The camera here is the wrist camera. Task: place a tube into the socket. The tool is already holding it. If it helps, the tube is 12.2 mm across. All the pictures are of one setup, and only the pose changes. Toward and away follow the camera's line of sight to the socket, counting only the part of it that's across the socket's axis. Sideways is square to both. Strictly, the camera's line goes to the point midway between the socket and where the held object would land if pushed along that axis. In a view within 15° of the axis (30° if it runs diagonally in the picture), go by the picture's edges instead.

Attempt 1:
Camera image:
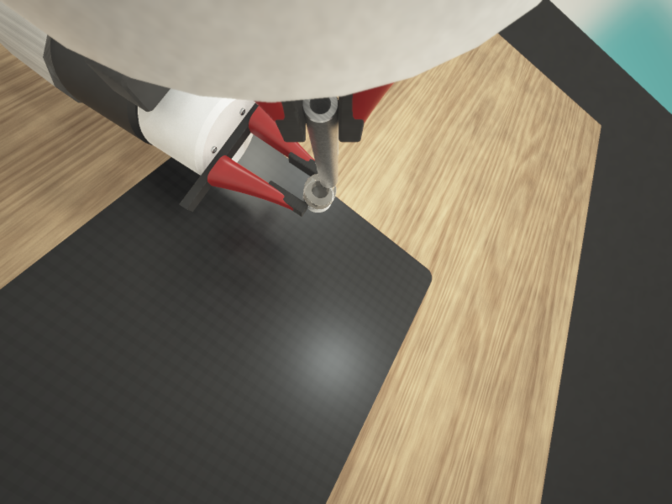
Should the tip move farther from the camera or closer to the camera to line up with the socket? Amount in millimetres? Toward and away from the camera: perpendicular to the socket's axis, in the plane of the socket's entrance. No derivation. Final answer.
5 mm closer
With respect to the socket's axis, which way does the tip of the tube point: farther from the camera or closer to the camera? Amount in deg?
7° farther
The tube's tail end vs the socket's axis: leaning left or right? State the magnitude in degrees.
8° left
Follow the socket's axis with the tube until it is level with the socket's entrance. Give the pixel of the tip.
(326, 184)

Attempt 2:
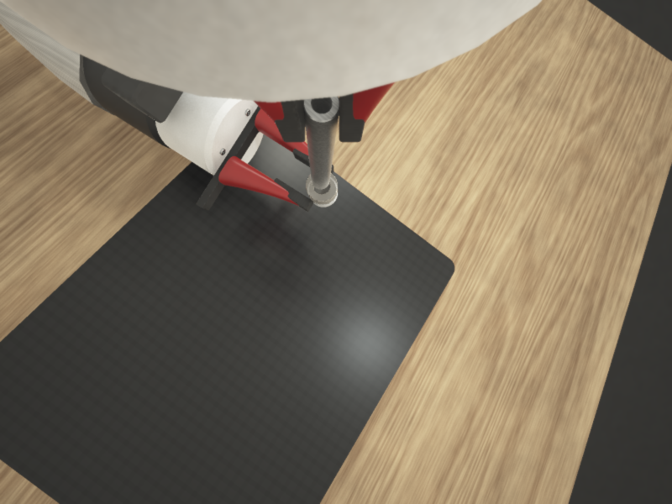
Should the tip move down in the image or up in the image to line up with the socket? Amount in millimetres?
0 mm
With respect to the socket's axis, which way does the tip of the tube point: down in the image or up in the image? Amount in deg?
1° down
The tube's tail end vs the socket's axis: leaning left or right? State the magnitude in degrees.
4° right
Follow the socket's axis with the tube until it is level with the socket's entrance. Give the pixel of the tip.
(321, 185)

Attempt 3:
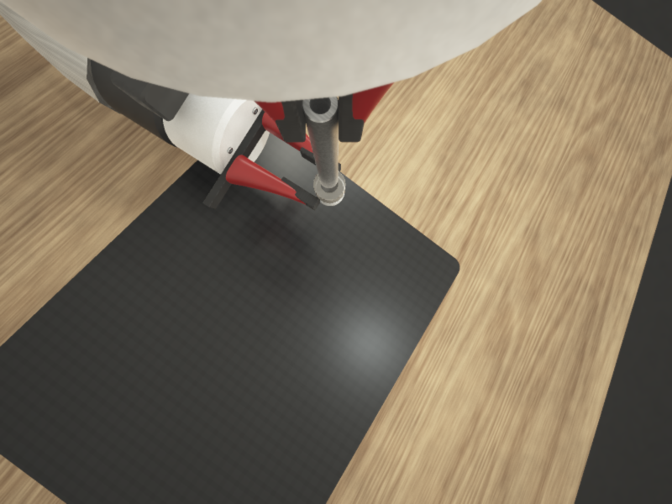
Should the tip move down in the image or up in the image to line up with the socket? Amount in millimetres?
0 mm
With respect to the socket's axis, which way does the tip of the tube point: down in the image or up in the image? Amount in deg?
0°
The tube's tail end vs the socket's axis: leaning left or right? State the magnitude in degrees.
0°
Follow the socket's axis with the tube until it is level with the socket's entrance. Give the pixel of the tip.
(329, 184)

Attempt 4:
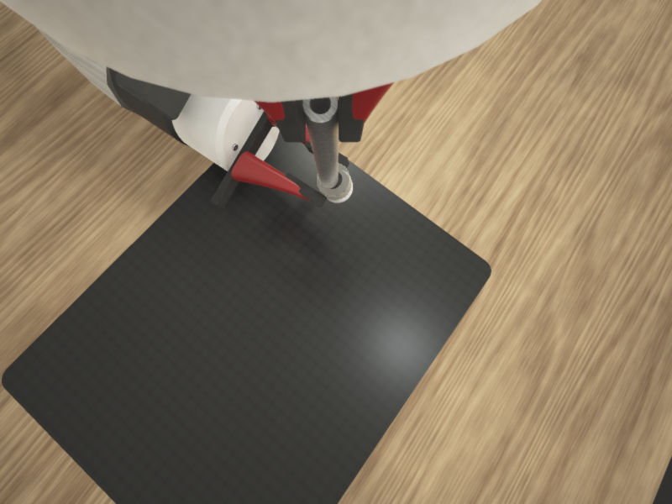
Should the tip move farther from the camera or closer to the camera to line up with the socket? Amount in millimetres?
1 mm closer
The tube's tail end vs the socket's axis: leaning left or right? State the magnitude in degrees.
7° right
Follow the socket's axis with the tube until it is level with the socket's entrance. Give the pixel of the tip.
(329, 179)

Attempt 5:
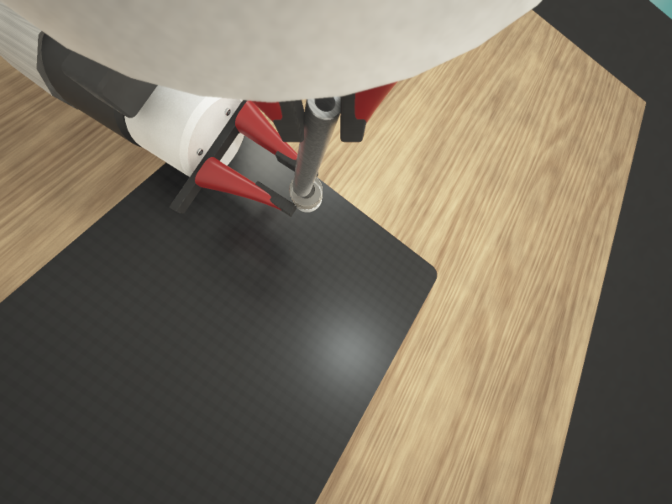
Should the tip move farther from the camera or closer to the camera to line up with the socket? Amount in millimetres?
0 mm
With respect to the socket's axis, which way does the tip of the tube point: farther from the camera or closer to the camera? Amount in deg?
1° closer
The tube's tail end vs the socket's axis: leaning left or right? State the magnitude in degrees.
8° right
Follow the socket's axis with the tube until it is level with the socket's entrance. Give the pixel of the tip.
(302, 190)

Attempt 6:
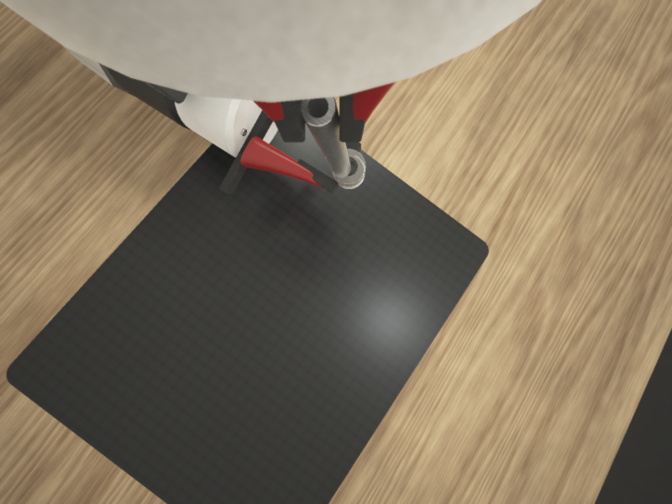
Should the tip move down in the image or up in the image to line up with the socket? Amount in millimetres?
1 mm up
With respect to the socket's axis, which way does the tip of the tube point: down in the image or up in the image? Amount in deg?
0°
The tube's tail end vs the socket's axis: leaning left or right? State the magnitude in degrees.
1° left
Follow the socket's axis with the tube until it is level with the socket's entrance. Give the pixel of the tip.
(341, 168)

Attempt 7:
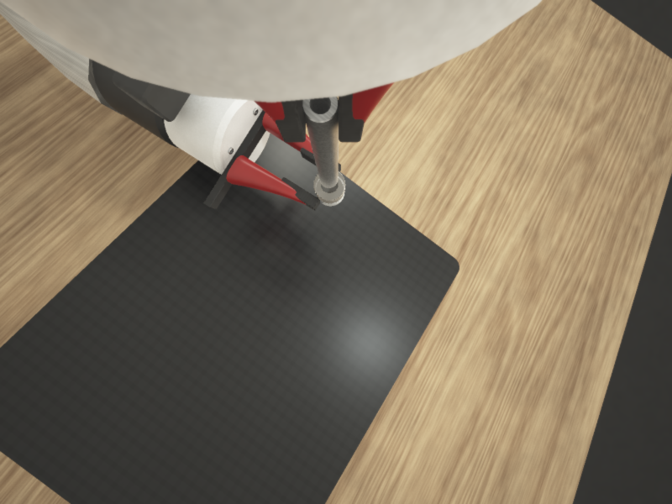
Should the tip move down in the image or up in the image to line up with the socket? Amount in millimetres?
0 mm
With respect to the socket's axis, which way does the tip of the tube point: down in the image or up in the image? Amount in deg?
0°
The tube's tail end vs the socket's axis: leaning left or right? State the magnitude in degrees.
0°
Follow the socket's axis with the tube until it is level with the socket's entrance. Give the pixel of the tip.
(329, 184)

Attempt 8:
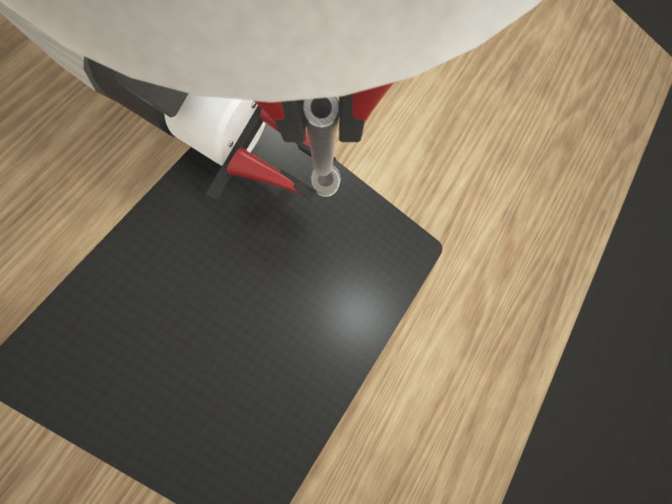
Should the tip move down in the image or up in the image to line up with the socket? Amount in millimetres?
3 mm down
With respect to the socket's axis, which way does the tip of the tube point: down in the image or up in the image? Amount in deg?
0°
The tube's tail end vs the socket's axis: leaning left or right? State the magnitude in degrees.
0°
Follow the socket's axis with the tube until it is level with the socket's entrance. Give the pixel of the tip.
(323, 174)
